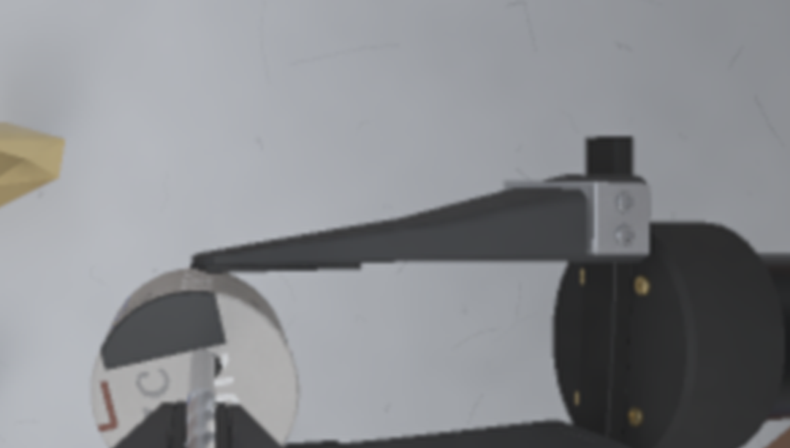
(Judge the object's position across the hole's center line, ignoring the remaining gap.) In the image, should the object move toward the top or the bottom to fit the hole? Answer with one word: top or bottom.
bottom

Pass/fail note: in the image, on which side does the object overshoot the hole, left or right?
Left

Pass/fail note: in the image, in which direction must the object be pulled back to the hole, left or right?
Right
